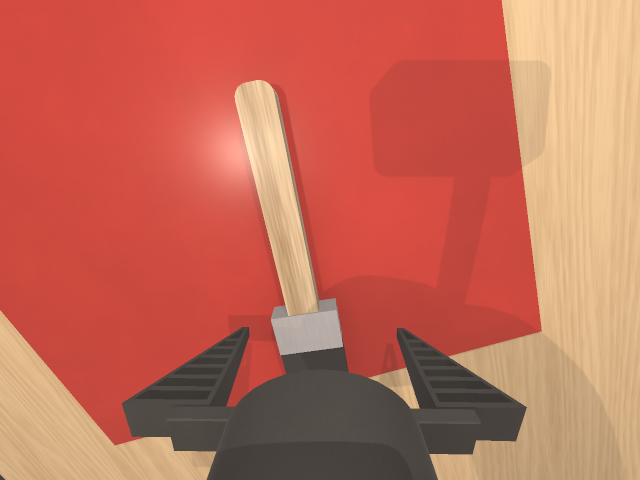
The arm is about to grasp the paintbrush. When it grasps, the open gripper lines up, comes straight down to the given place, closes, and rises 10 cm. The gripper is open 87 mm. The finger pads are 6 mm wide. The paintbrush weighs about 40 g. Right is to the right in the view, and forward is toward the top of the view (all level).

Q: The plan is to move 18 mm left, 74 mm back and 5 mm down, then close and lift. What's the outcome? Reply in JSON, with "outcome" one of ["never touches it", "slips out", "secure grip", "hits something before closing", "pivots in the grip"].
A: {"outcome": "never touches it"}

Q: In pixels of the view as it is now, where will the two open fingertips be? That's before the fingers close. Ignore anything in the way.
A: (234, 415) and (359, 416)

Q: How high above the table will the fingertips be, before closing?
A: 7 mm

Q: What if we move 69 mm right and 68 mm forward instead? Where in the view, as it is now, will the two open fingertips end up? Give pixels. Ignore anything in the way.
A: (372, 219) and (545, 220)

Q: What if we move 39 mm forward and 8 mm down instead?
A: (247, 265) and (399, 265)
